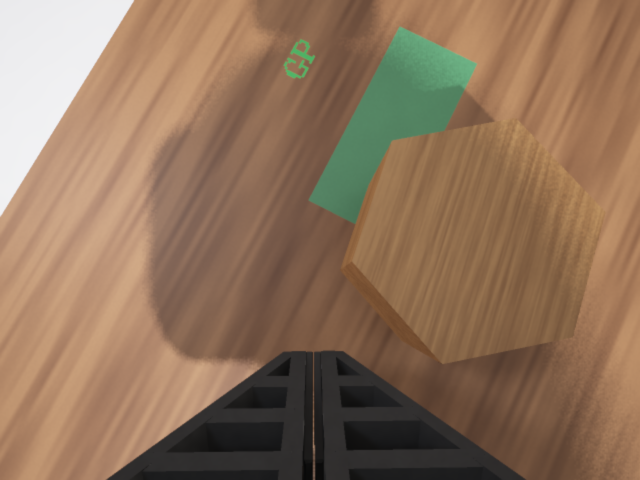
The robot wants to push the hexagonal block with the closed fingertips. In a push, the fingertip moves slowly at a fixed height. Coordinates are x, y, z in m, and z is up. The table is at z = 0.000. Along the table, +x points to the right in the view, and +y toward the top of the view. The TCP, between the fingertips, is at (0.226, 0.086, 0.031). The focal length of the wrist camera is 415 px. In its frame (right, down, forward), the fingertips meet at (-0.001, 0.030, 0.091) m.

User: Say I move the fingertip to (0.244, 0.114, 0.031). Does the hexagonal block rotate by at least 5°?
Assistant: Yes.
